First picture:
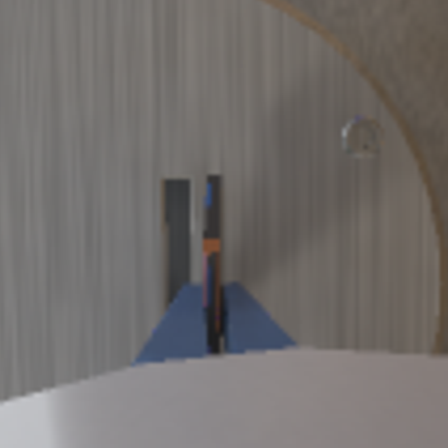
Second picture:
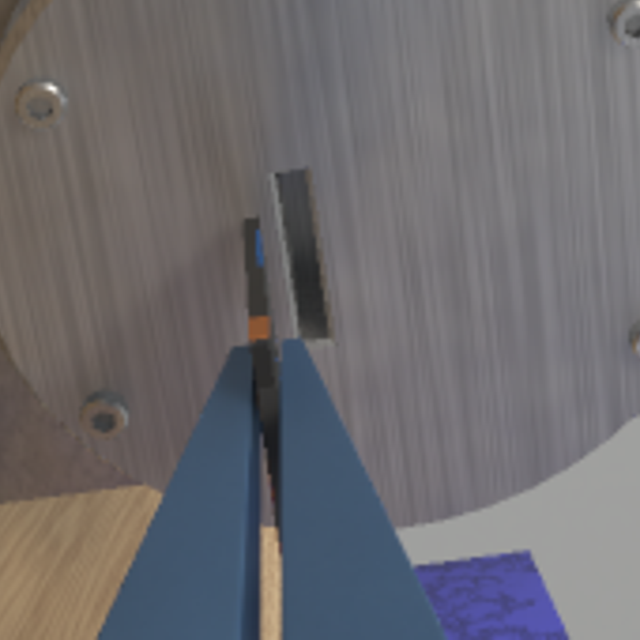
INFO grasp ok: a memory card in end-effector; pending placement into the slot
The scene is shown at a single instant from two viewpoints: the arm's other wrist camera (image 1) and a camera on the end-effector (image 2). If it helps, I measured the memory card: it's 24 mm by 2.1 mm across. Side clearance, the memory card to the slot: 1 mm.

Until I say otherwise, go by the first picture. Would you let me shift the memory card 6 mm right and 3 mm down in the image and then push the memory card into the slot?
Not yet. That move goes the wrong way. Tilt the memory card's rear end 2.7° right and 16.5° up in the image, pivoting on its leading end. Shift the memory card 6 mm left and 3 mm down in the image. Then guide it straight in.
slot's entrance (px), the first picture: x=179, y=260
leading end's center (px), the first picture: x=215, y=247
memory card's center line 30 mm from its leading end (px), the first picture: x=212, y=329
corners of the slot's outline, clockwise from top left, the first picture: x=164, y=179, x=190, y=178, x=193, y=340, x=168, y=341
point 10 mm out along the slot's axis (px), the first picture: x=179, y=267
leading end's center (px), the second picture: x=264, y=313
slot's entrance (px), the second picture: x=303, y=261
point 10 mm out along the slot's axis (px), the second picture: x=308, y=317
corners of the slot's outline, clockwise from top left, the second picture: x=275, y=177, x=306, y=172, x=330, y=341, x=300, y=345
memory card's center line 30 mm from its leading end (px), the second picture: x=276, y=449
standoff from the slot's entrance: 5 mm
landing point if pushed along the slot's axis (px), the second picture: x=263, y=282
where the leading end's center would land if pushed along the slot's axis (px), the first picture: x=214, y=244

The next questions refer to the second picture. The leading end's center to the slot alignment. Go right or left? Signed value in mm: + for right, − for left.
5

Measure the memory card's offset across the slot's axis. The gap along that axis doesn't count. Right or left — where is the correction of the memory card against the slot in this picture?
Right

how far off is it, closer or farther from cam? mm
farther, 3 mm

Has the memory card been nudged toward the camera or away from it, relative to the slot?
Away from it
